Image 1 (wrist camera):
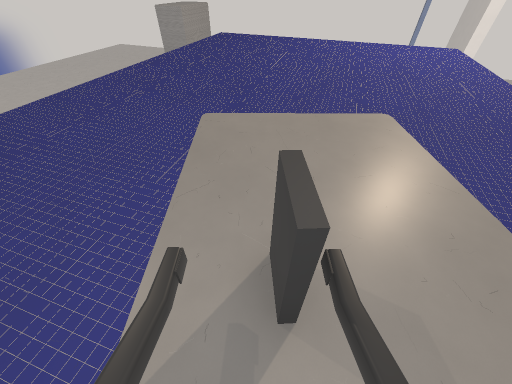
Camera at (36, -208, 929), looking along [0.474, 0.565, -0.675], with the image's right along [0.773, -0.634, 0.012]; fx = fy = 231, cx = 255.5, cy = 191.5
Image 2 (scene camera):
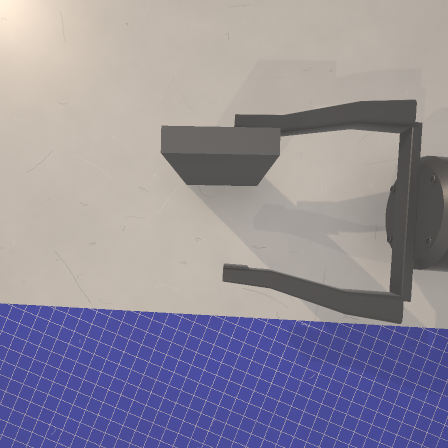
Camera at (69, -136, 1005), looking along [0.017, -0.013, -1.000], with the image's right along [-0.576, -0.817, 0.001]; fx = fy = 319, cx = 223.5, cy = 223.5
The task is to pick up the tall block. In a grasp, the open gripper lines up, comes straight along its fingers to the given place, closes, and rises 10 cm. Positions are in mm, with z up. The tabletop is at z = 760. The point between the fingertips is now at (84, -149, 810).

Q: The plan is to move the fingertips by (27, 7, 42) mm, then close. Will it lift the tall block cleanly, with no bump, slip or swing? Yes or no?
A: Yes

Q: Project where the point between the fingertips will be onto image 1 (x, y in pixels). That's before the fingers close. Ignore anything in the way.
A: (285, 174)
